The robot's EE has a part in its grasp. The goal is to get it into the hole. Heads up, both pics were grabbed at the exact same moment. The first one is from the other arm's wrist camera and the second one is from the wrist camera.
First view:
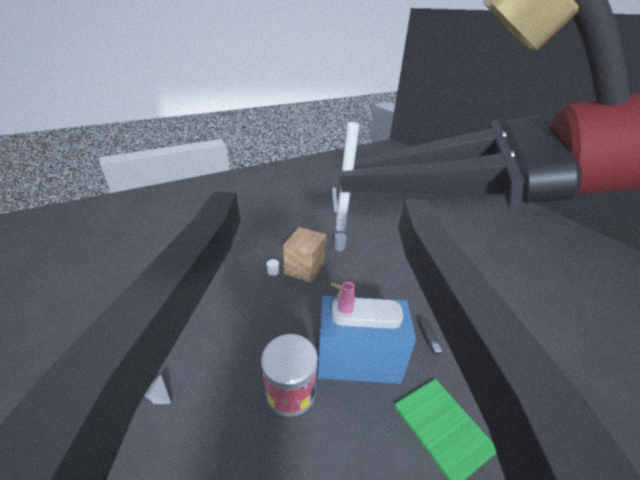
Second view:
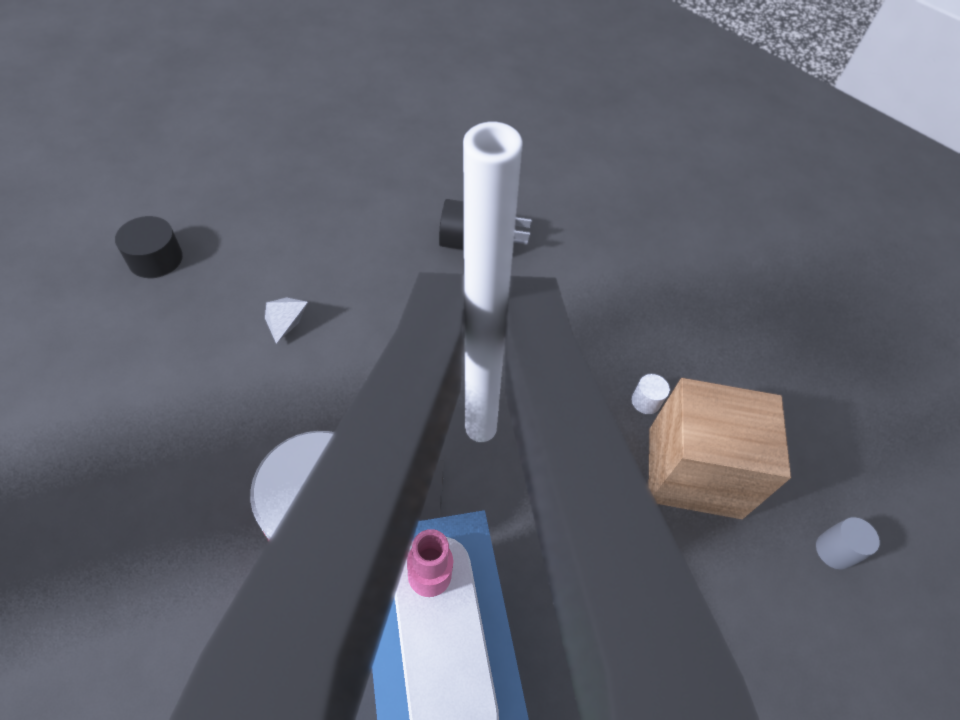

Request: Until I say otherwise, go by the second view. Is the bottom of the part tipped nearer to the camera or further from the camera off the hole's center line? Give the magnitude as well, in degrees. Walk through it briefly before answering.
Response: If it were straight, the part would be seen about 28° from end-on
It's seen about 25° from end-on
Its tail end leans 28 - 25 = 3° nearer to the camera, so its bottom points further from the camera
Answer: 3 degrees further
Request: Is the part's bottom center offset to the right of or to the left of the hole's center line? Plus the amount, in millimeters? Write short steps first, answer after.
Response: Bottom at [481, 427], hole at [430, 547]
Gap along the axis ≈ 57.8 mm
Pushed straight in, it lands at [468, 505]
Its miss has a component of 33.8 px to the right
Scale that way ≈ 2.95 px/mm
Offset = 33.8 / 2.95 = 11.5 mm
Answer: 11.5 mm right
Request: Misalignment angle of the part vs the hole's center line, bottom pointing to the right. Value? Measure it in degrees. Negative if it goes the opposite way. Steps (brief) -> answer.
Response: Bottom at [481, 427]
50 mm back along its center line: [485, 323]
If it were straight, that would be at [499, 315]
The difference has a component of 13.0 px to the left
At about 4.83 px/mm, that's 13.0 / 4.83 = 2.7 mm
Its tail end leans asin(2.7 / 50) = 3° that way, so its bottom points to the right
Answer: 3
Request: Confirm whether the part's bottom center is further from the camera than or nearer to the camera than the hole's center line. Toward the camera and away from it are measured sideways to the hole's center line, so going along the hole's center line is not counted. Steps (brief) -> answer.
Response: The second view: bottom at [481, 427], hole at [430, 547]
The first view: bottom at [340, 228], hole at [348, 285]
Let g be the gap along the axis, d the offset away from the second view's camera, and s the offset to the right in the second view
s ≈ 11.4 mm
In the second view it looks 31.3 mm out along the axis: 0.3 g + 0.95 d - 0.08 s = 31.3
In the first view it looks 51.1 mm out along the axis: 0.72 g + 0.11 d + 0.69 s = 51.1
Solving: g = 57.6 mm, d = 15.7 mm
Answer: further
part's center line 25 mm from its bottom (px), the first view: [343, 205]
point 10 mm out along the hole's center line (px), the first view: [349, 278]
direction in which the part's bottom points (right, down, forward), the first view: [-0.05, 0.77, 0.64]
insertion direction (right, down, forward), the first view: [-0.03, 0.81, 0.59]
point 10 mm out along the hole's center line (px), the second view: [430, 537]
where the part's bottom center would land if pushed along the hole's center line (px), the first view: [336, 274]
